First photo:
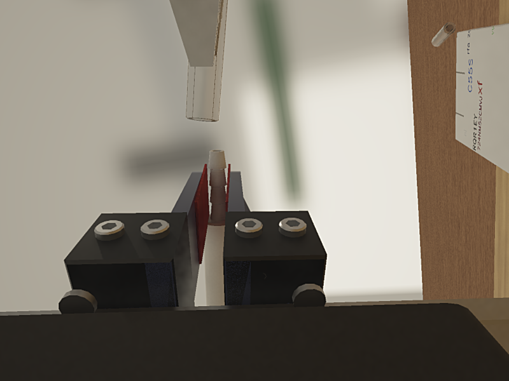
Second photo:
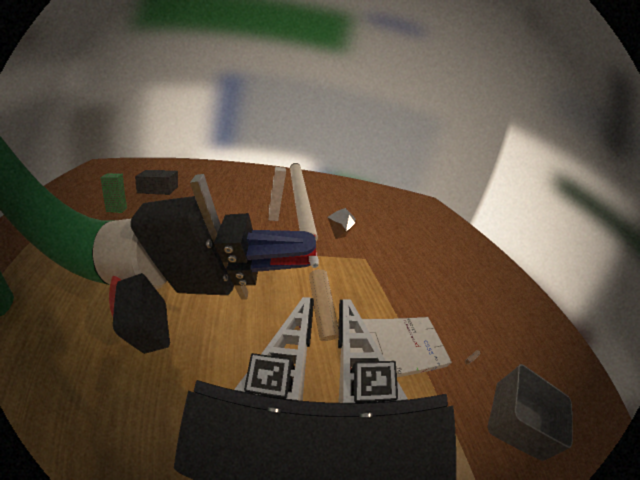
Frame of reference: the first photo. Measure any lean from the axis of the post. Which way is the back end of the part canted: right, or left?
It's canted right.
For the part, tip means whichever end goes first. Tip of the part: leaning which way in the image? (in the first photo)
Left
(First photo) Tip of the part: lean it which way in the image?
Right
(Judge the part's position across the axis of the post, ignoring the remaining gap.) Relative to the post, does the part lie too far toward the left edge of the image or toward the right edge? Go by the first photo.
It lies too far toward the left edge.
